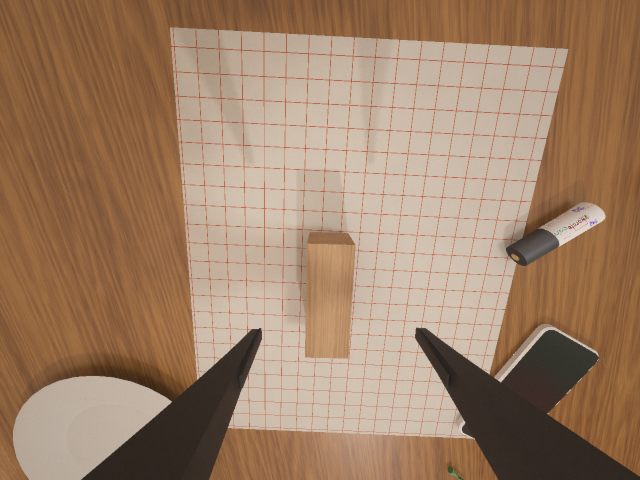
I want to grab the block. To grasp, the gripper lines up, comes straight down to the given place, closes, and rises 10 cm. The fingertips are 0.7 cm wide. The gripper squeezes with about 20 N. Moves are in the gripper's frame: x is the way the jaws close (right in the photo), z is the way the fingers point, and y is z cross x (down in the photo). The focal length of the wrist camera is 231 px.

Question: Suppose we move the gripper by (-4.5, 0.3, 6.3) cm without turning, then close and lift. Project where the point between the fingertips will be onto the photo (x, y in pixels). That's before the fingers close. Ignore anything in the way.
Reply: (281, 292)

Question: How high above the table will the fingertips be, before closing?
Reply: 2.7 cm

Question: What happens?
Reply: A finger hits the block on the way in.
